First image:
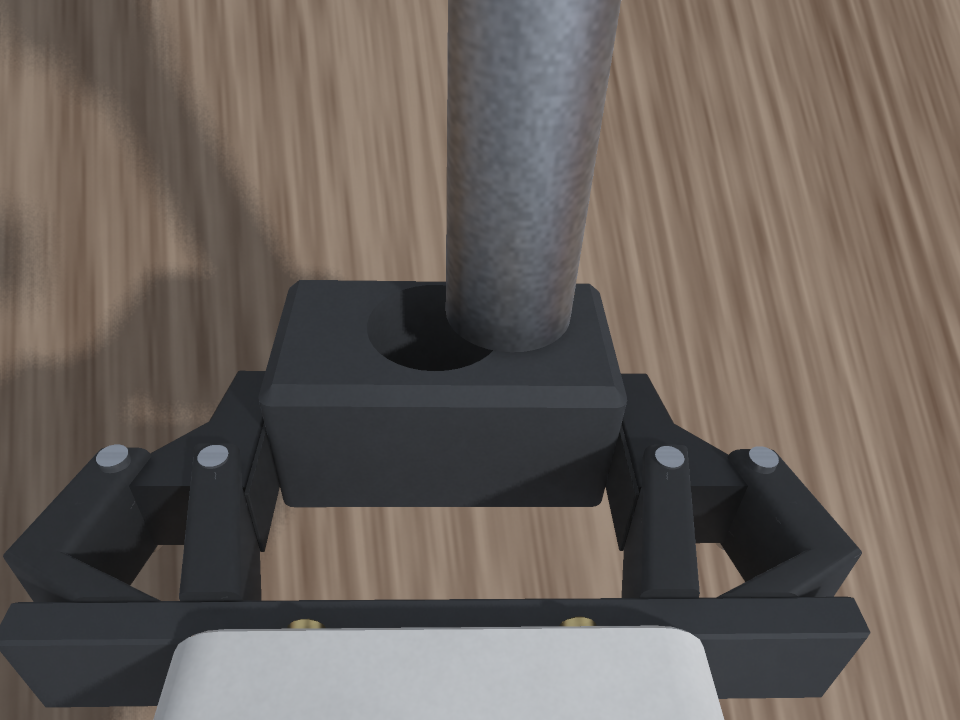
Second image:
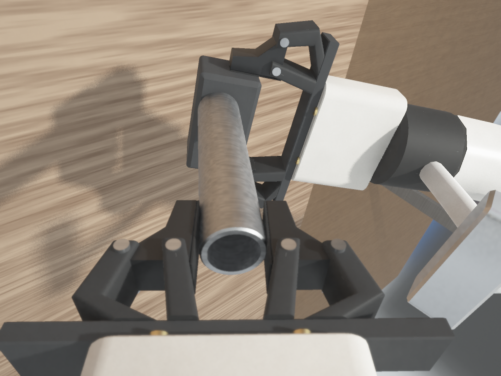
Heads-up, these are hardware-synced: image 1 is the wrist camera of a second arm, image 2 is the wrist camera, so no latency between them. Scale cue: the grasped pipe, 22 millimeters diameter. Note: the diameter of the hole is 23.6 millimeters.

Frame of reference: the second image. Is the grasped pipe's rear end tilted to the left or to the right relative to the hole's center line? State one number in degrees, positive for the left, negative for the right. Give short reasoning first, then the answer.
Tip at (218, 111)
50 mm back along its center line: (224, 163)
If it were straight, that would be at (224, 163)
The difference has a component of 0.0 px to the left
At about 2.34 px/mm, that's 0.0 / 2.34 = 0.0 mm
Its rear end leans asin(0.0 / 50) = 0° that way
Final answer: 0

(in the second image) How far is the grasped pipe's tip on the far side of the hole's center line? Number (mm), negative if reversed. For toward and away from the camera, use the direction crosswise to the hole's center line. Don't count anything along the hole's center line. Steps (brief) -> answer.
The second image: tip at (218, 111), hole at (219, 132)
The first image: tip at (508, 311), hole at (435, 324)
Let g be the gap along the axis, d the offset away from the second image's camera, and s the offset to the right in the second image
s ≈ 0.7 mm
In the second image it looks -10.9 mm out along the axis: 0.48 g + 0.88 d = -10.9
In the first image it looks 2.4 mm out along the axis: 0.78 g - 0.16 d - 0.61 s = 2.4
Solving: g = 1.0 mm, d = -12.9 mm
Final answer: -12.9
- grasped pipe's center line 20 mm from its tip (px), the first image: (516, 210)
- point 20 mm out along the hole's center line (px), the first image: (435, 223)
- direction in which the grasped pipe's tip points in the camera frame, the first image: [-0.03, 0.73, 0.68]
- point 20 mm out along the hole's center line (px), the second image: (221, 151)
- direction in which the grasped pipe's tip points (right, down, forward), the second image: [-0.11, -0.62, 0.78]
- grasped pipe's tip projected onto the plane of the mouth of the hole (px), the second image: (218, 110)
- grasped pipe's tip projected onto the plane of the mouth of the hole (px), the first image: (507, 315)
